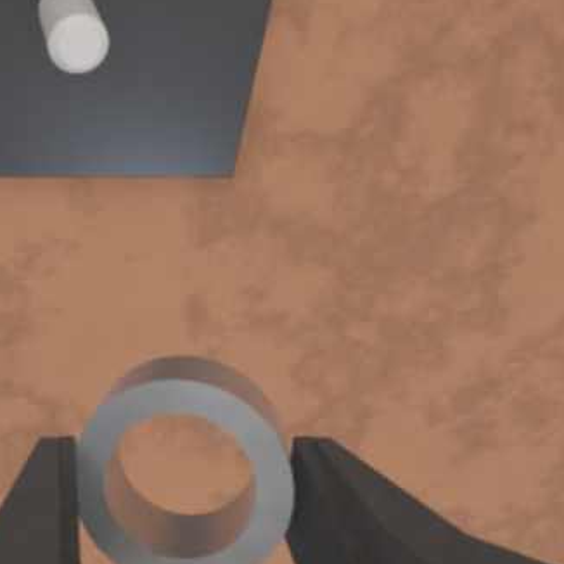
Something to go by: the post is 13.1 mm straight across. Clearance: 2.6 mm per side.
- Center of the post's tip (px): (79, 47)
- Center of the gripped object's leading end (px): (185, 450)
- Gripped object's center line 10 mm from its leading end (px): (180, 478)
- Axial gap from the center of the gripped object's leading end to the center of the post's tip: 95.2 mm
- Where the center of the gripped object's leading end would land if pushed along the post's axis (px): (86, 131)
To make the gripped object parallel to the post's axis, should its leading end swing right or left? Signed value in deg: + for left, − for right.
+9
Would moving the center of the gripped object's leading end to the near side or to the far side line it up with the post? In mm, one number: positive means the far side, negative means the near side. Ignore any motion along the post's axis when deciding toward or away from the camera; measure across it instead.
-19.6
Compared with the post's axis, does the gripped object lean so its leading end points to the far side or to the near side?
Far side
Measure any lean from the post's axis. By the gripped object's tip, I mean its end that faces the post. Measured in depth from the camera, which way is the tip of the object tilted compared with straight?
Away from the camera
